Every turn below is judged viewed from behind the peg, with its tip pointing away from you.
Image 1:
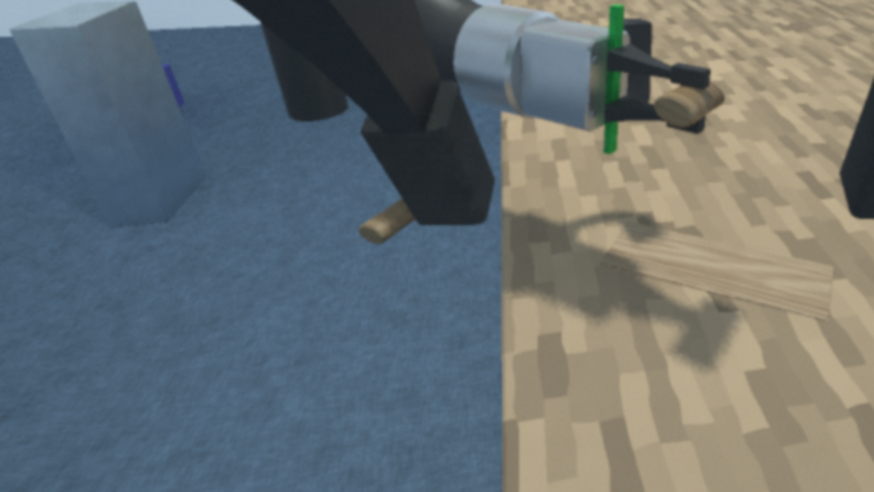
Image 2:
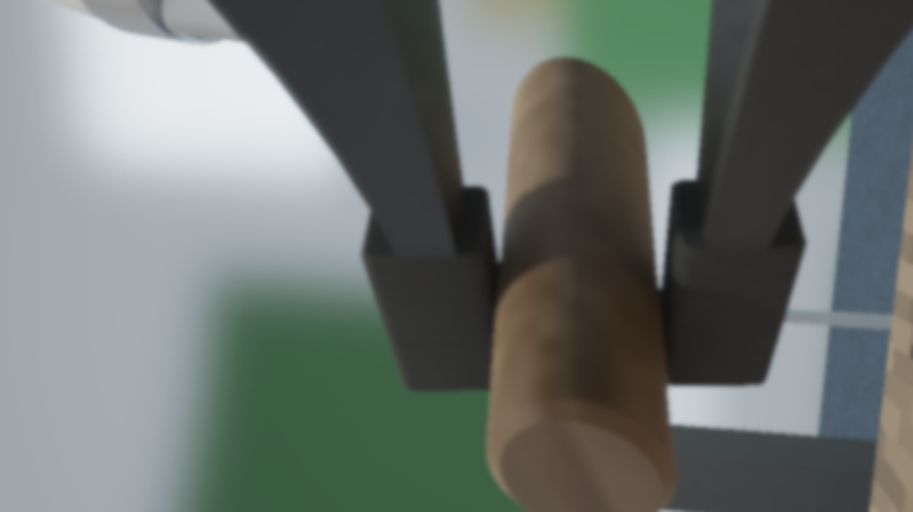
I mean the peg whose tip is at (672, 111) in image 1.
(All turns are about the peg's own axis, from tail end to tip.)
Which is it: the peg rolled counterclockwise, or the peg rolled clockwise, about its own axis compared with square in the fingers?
counterclockwise
